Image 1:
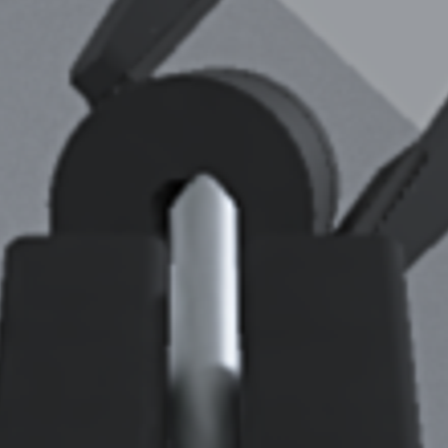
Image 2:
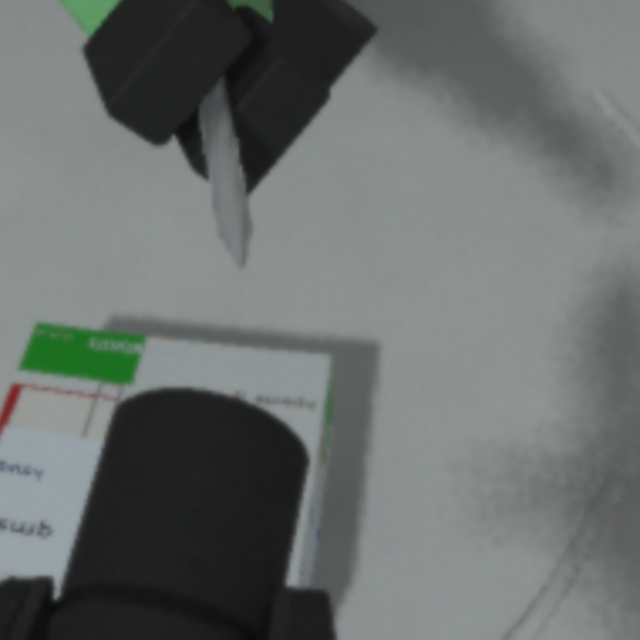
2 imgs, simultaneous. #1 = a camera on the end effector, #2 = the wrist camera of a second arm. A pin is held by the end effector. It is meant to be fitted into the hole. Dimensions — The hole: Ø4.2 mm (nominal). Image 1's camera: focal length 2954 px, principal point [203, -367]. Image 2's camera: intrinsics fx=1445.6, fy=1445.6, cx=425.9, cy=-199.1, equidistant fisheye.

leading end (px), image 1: [203, 178]
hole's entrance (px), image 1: [179, 210]
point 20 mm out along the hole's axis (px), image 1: [143, 231]
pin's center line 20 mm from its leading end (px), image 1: [203, 323]
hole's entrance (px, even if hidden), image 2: [210, 441]
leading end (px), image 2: [241, 266]
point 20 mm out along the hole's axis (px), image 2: [252, 273]
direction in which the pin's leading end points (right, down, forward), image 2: [0.22, 0.39, -0.90]
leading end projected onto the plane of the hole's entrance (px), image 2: [203, 414]
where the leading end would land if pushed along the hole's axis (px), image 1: [230, 164]
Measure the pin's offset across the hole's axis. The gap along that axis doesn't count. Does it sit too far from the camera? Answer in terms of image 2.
No.
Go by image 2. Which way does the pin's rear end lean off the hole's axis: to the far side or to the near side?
far side
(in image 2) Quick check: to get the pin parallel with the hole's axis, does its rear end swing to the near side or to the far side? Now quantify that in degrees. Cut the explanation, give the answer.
14° to the near side
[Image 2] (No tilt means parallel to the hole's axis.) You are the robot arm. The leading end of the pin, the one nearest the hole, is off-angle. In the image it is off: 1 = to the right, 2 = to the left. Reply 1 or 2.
1
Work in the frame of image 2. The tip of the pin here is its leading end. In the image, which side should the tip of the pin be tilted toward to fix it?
Left
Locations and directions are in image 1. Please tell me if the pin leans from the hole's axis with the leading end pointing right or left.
left
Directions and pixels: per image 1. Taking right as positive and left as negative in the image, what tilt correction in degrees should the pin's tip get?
6°
